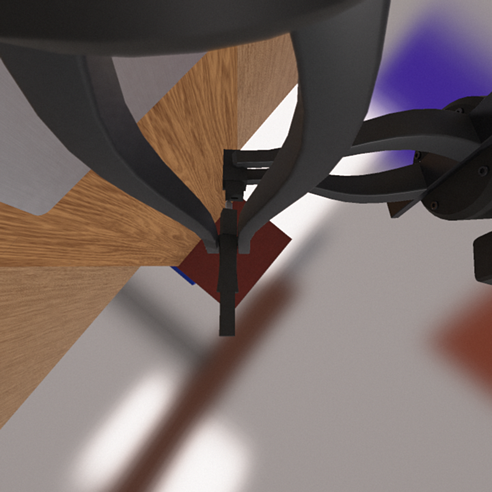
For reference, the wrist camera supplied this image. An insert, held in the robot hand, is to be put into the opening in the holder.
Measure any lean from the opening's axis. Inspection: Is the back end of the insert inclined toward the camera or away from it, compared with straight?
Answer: The back end is inclined 2.4° toward the camera.
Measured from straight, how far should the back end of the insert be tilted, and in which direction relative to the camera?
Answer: 2.4°, away from the camera
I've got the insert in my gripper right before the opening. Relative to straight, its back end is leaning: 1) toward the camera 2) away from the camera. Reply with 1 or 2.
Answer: 1
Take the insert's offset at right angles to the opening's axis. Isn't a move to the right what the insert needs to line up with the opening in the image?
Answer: Yes
